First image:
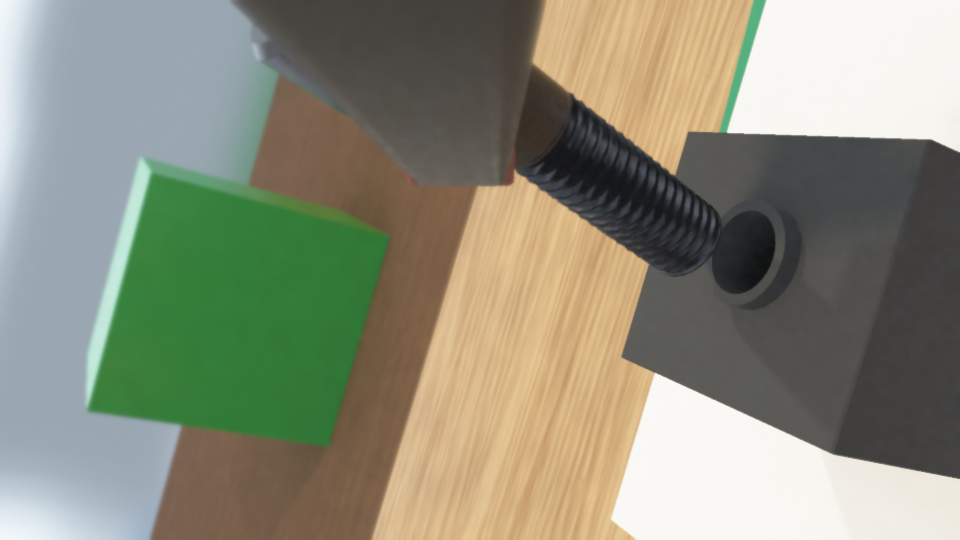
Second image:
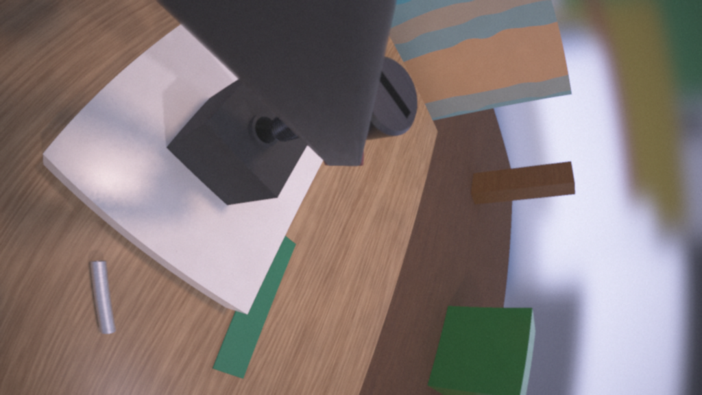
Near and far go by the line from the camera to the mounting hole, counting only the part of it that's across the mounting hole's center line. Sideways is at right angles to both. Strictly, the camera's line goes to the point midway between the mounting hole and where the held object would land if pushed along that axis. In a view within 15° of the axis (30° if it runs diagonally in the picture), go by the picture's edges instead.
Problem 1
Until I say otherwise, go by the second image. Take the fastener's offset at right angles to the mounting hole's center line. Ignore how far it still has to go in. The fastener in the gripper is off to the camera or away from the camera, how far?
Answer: Away from the camera, 2.3 mm.
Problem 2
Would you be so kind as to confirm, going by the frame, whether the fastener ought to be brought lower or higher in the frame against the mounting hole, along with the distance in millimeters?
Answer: Higher, 2.5 mm
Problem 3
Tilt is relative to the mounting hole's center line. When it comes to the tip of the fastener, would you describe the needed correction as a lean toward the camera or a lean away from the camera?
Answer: Toward
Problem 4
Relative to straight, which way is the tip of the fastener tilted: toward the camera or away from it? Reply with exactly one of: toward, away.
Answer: away
